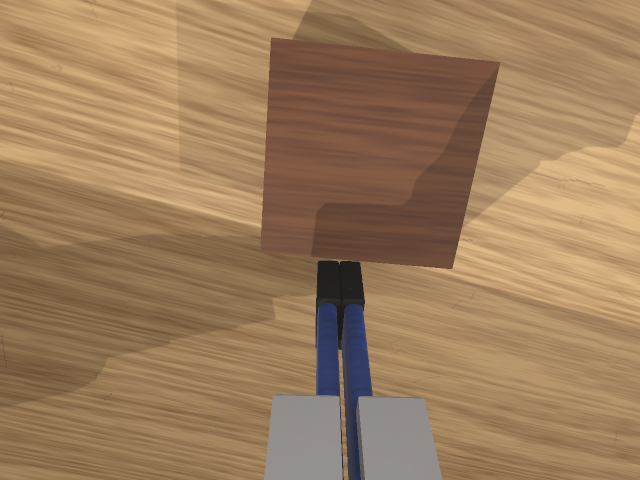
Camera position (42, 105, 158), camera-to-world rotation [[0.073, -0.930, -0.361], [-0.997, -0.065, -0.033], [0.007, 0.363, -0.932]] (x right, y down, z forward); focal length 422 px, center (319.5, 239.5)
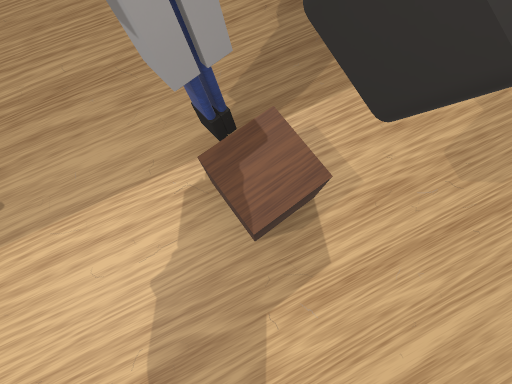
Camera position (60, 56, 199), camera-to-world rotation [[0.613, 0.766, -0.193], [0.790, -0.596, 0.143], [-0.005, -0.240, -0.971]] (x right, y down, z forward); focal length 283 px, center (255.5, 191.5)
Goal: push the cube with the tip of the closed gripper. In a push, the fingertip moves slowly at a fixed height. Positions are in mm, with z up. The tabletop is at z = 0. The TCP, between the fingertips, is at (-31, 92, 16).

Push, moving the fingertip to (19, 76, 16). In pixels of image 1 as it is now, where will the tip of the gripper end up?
(396, 156)

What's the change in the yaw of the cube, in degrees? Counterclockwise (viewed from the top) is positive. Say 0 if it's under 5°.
20
